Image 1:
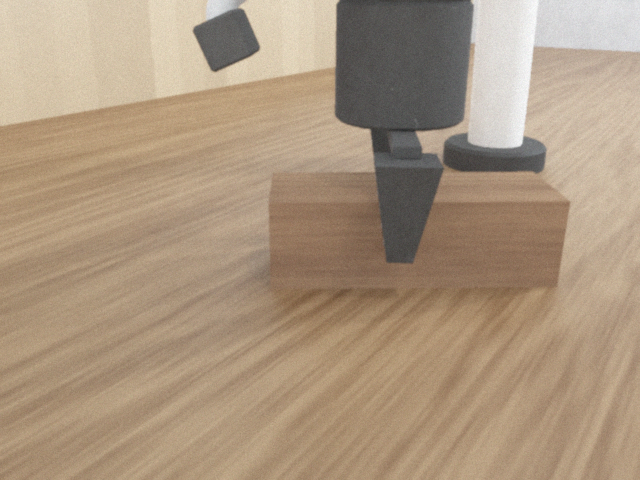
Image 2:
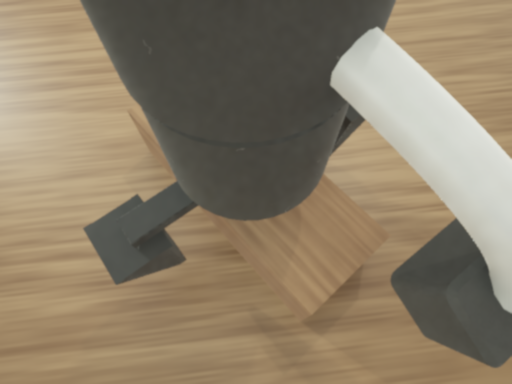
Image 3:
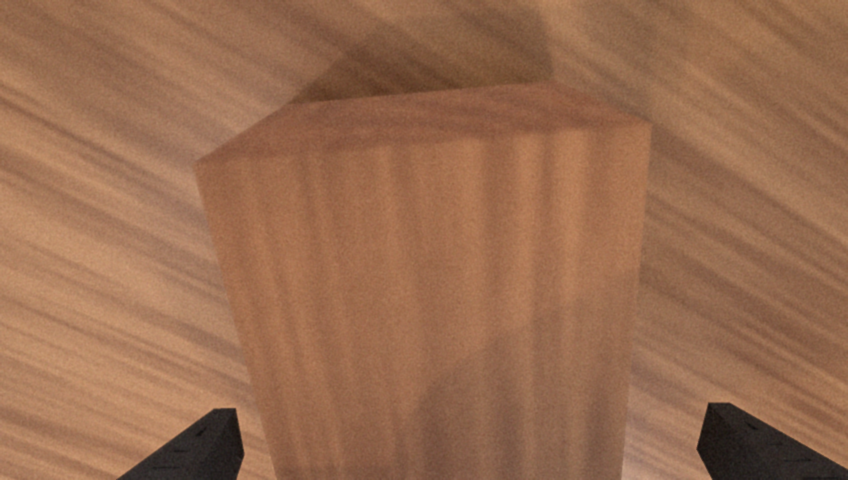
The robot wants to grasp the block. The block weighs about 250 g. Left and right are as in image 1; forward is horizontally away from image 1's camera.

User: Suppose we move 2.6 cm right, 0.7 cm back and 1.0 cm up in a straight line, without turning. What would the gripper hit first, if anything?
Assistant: Nothing
